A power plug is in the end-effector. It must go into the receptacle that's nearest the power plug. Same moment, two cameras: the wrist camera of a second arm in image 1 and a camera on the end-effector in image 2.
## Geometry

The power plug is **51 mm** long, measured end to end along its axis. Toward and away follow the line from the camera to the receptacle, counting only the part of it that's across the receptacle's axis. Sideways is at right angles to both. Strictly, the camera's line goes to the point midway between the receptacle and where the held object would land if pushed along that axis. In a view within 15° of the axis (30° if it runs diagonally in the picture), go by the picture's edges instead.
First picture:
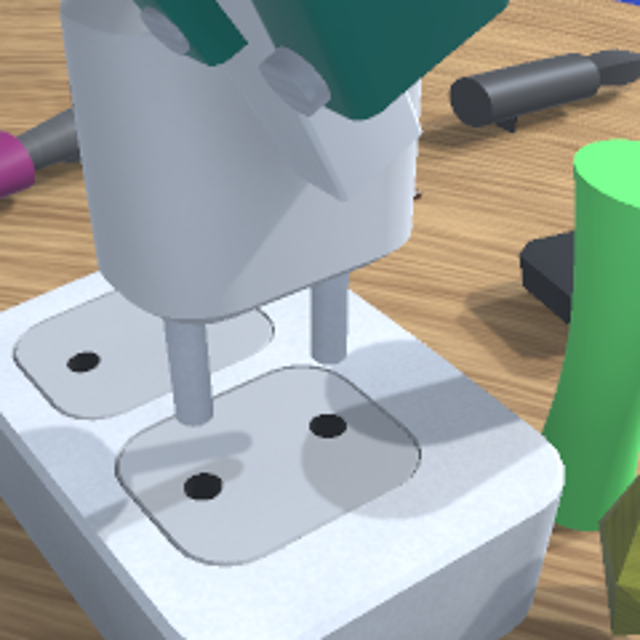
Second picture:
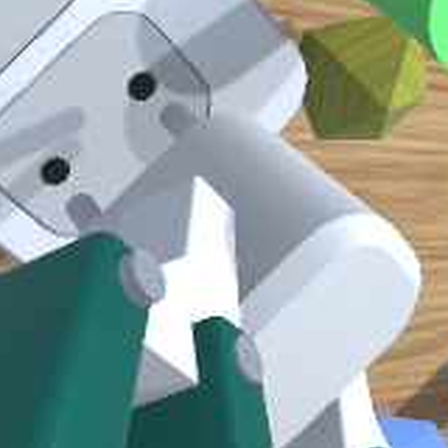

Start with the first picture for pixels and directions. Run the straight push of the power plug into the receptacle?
Yes. It's lined up and straight, so guide it straight in.
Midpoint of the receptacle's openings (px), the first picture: (267, 455)
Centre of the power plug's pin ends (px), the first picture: (263, 385)
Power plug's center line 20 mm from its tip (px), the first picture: (257, 241)
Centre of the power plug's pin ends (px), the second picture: (125, 159)
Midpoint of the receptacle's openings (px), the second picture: (98, 129)
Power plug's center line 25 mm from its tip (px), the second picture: (199, 242)
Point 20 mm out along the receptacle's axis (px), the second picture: (148, 185)
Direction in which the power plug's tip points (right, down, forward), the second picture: [-0.40, -0.26, 0.88]
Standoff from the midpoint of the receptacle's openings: 11 mm
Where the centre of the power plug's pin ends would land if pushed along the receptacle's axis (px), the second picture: (98, 129)
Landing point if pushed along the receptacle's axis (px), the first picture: (267, 455)
